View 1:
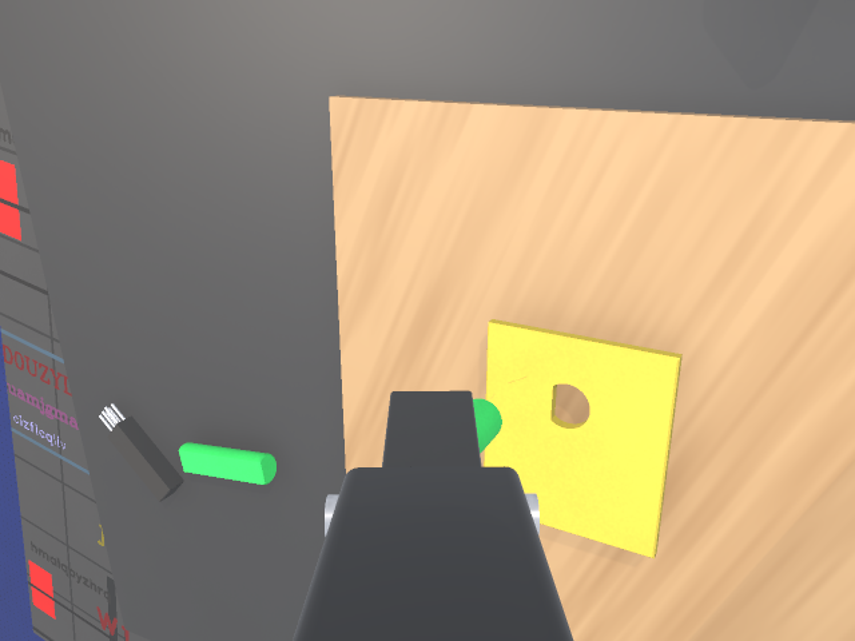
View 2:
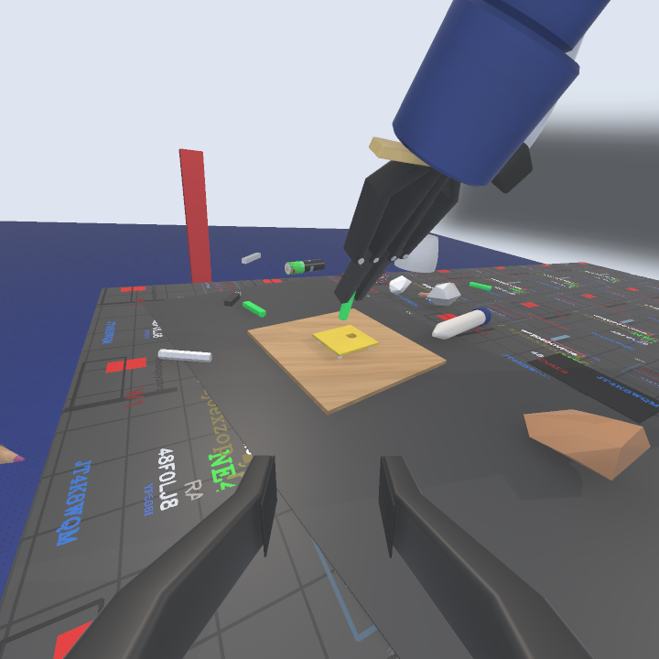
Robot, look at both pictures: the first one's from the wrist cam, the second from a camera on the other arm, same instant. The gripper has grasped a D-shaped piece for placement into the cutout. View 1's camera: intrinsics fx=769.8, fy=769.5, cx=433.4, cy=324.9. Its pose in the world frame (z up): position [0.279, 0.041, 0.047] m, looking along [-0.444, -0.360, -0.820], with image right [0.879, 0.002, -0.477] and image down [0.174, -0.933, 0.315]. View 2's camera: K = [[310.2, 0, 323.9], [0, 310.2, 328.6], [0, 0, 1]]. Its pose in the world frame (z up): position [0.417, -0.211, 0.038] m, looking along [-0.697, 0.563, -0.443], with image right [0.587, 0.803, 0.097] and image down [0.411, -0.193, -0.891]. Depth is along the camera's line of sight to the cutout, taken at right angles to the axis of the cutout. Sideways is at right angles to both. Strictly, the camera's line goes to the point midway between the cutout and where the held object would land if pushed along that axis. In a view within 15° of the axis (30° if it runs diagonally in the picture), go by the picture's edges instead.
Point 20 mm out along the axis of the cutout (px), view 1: (530, 449)
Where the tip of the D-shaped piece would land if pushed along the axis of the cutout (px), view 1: (505, 396)
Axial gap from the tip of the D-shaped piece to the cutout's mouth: 11.7 mm
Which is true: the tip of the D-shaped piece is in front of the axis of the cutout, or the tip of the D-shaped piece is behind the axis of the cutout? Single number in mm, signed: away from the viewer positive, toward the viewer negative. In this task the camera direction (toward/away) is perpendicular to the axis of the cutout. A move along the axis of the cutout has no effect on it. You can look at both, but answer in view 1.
8.5
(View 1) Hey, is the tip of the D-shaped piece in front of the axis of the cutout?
No
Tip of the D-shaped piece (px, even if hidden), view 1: (481, 418)
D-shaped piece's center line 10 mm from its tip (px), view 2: (345, 308)
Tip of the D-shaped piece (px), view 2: (342, 318)
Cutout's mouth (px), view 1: (566, 406)
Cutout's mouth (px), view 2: (351, 335)
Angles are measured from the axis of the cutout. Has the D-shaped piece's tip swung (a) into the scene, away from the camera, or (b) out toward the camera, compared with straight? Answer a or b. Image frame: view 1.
a
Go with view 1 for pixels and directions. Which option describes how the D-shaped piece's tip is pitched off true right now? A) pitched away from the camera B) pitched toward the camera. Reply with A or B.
A
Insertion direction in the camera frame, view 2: [-0.10, 0.89, 0.44]
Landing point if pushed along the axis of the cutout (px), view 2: (341, 329)
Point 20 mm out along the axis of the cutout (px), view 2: (354, 315)
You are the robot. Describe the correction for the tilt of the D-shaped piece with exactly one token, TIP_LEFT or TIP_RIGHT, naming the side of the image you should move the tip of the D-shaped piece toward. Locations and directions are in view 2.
TIP_RIGHT
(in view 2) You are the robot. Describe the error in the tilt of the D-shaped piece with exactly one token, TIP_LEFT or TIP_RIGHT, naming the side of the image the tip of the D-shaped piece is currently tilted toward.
TIP_LEFT
